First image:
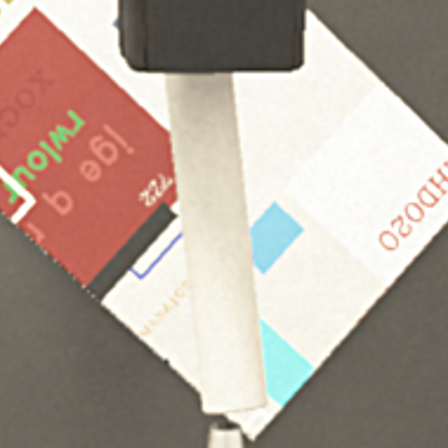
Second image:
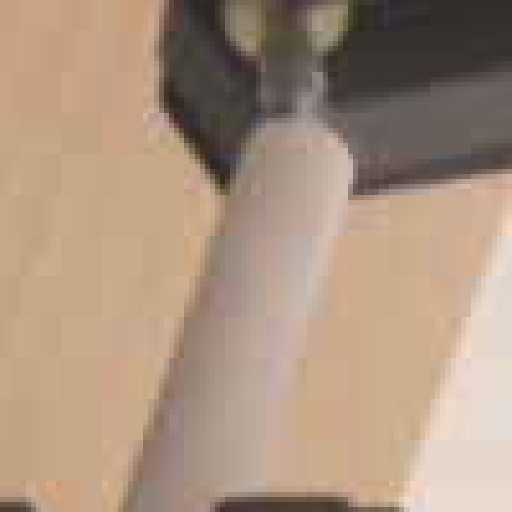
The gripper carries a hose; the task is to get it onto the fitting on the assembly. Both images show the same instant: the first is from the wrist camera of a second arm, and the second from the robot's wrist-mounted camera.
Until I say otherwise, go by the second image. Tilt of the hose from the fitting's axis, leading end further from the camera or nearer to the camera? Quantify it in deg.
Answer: 3° nearer
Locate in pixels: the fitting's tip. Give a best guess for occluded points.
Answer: x=298, y=153
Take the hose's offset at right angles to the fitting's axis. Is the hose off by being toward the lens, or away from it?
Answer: Toward the lens, 1 mm.
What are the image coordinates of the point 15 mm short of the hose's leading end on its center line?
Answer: x=241, y=337
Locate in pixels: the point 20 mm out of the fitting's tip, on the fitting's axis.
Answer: x=318, y=381
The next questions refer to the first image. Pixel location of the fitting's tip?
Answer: x=226, y=426
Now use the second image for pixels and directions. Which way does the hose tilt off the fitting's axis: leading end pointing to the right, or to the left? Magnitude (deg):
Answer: 17° right
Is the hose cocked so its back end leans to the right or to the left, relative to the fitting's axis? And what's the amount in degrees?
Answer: 17° left
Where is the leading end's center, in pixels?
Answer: x=299, y=157
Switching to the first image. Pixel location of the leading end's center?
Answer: x=236, y=410
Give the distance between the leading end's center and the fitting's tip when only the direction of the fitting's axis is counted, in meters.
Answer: 0.002
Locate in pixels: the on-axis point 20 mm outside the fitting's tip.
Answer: x=226, y=235
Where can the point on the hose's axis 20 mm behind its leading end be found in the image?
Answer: x=214, y=216
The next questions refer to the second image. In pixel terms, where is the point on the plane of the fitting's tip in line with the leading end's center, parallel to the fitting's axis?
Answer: x=297, y=139
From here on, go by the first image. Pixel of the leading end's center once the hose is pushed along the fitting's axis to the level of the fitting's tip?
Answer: x=236, y=425
